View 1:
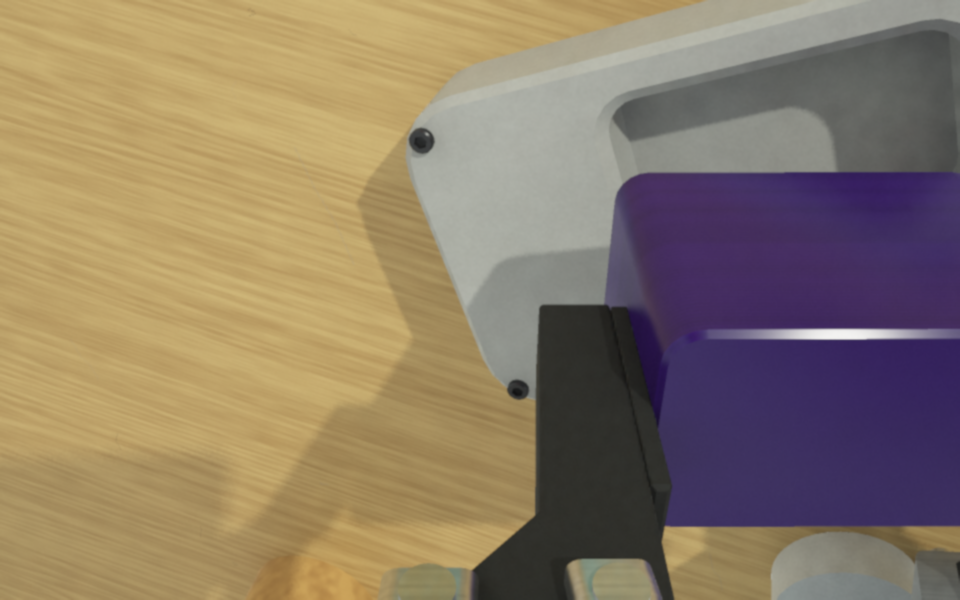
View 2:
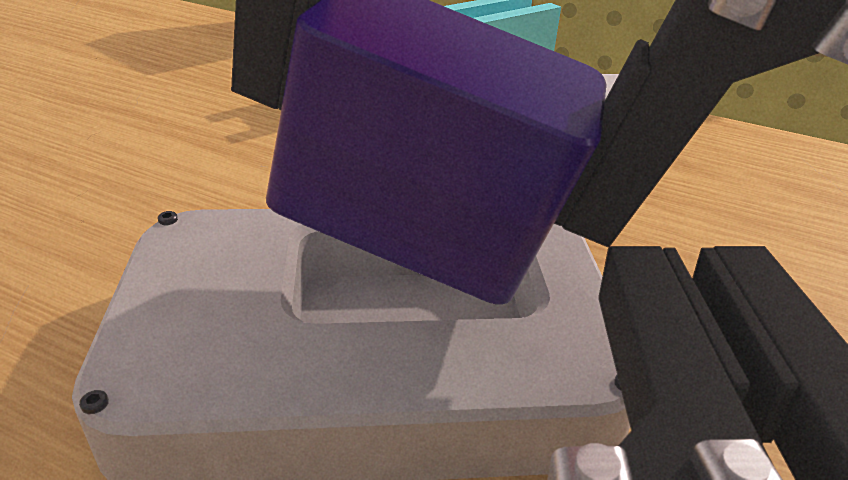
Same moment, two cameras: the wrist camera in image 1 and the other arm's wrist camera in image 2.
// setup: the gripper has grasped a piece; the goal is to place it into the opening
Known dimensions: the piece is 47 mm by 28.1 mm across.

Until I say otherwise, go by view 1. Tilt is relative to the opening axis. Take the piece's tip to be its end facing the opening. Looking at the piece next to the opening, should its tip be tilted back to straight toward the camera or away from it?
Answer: Its tip should be tilted back away from the camera.
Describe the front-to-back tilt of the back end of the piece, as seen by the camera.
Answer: Leaning away from the camera
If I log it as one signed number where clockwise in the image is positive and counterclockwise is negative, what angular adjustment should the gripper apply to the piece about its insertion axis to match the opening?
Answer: -19.7°
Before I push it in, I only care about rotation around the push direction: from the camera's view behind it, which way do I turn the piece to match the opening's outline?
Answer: Counterclockwise
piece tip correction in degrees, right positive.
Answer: 14.4
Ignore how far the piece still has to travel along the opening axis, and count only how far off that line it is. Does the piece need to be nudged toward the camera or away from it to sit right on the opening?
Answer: Toward it
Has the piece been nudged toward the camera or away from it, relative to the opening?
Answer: Away from it
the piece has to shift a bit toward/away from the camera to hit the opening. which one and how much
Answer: toward, 6 mm
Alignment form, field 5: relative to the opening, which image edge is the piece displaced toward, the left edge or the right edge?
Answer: Left edge
